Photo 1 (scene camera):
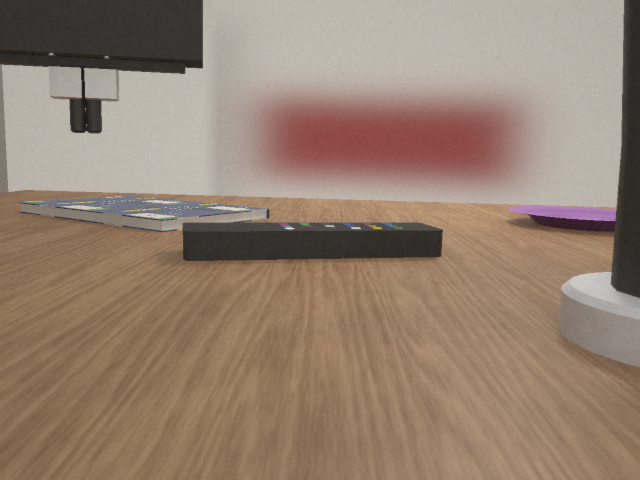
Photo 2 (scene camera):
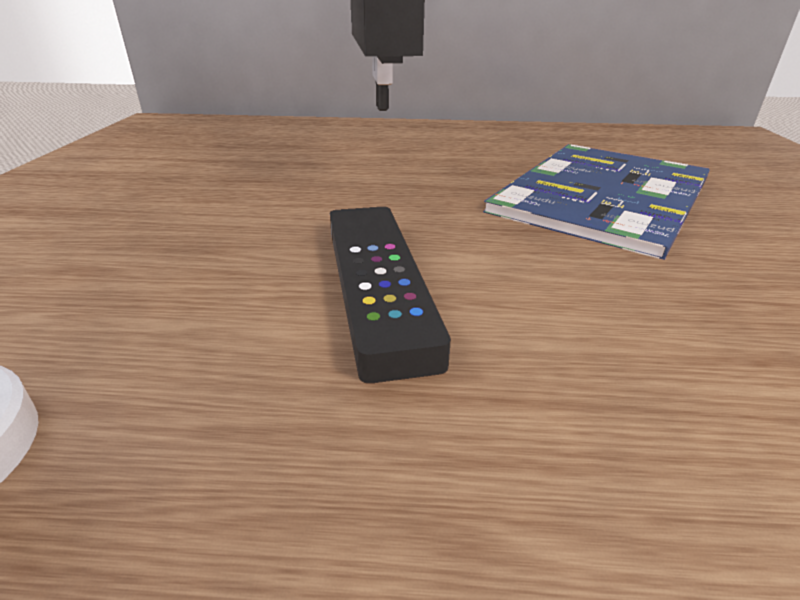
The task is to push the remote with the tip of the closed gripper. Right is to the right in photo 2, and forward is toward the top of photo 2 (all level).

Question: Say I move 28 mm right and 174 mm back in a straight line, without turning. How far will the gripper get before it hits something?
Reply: All the way
